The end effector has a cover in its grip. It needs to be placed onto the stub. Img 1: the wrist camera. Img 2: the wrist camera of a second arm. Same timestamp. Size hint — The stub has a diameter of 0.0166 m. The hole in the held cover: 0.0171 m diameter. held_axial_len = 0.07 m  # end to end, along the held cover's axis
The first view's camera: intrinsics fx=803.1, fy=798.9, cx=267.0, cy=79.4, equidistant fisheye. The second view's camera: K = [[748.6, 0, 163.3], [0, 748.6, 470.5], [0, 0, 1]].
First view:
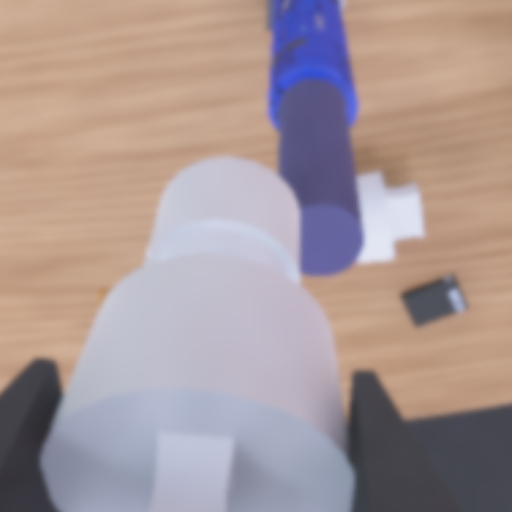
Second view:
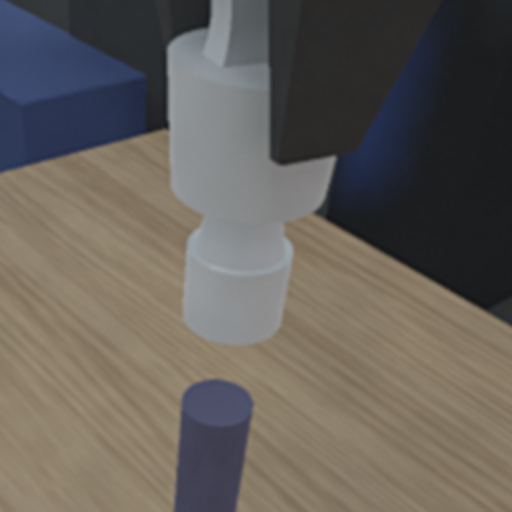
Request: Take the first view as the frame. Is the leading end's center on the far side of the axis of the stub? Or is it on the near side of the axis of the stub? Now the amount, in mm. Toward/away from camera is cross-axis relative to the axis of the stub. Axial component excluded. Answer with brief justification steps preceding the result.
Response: The first view: leading end at (229, 216), stub at (320, 242)
The second view: leading end at (231, 316), stub at (217, 402)
Let g be the gap along the axis, d the offset away from the first view's camera, and s the offset to the right in the first view
s ≈ -16.1 mm
In the first view it looks -4.9 mm out along the axis: 0.58 g + 0.81 d + 0.08 s = -4.9
In the second view it looks 20.5 mm out along the axis: 0.76 g - 0.36 d - 0.54 s = 20.5
Solving: g = 10.0 mm, d = -11.6 mm
So: Near side, 11.6 mm
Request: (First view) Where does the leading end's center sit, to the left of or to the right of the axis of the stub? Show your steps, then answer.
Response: Leading end at (229, 216), stub at (320, 242)
Gap along the axis ≈ 10.0 mm
Pushed straight on, it lands at (233, 185)
Its miss has a component of 88.8 px left
Scale that way ≈ 5.53 px/mm
Offset = 88.8 / 5.53 = 16.1 mm
So: Left
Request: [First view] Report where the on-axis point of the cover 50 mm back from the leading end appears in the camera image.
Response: (201, 448)
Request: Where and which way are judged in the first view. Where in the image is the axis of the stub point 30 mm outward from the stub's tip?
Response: (325, 352)
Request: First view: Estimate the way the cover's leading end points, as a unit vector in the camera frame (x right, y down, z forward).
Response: [0.03, -0.41, 0.91]
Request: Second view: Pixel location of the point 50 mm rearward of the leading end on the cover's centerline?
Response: (258, 95)
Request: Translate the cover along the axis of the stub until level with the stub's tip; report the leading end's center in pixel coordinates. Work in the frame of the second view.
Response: (227, 350)
